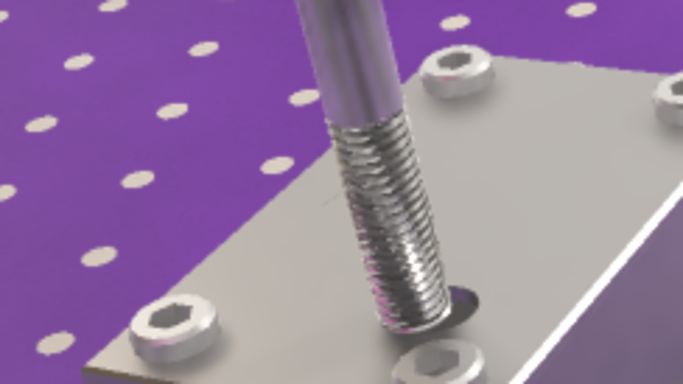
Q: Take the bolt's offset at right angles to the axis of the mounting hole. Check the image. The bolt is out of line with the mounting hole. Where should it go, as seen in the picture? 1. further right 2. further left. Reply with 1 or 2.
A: 1
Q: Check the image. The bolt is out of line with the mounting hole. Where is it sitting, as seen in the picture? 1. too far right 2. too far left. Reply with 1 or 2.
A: 2
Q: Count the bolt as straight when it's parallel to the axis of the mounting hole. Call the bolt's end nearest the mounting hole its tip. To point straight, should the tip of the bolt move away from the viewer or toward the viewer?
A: toward
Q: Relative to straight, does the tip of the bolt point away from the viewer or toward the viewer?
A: away
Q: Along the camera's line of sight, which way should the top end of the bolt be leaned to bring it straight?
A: Away from the camera
